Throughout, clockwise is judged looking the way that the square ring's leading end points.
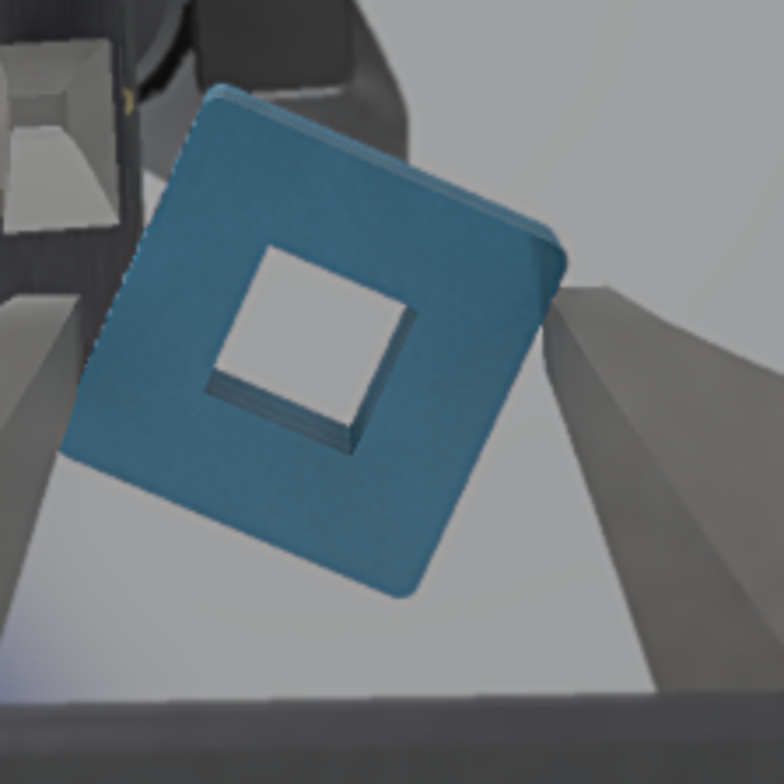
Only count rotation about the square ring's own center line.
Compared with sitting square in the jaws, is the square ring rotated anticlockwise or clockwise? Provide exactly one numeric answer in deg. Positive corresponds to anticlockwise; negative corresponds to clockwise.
-25
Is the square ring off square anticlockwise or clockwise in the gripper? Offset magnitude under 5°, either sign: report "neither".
clockwise
